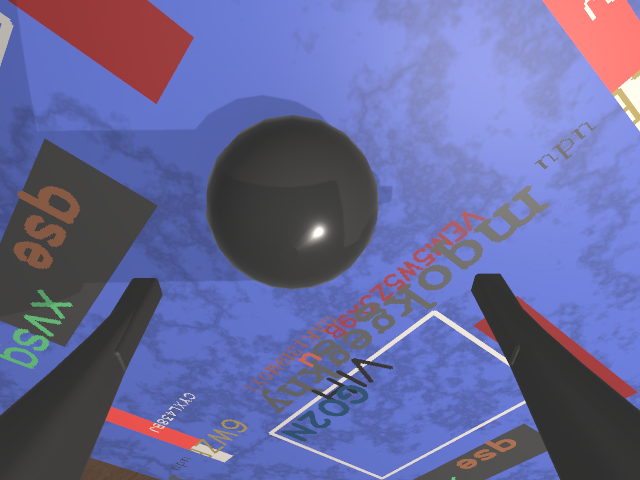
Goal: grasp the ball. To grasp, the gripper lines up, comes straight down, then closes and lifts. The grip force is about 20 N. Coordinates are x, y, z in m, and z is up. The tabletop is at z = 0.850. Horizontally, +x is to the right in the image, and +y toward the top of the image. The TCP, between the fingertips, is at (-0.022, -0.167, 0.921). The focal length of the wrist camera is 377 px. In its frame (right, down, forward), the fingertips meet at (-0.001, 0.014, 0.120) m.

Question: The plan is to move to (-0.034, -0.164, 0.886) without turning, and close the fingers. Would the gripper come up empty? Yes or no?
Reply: No

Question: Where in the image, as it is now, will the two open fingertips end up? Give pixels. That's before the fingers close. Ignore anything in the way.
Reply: (158, 223) and (413, 220)
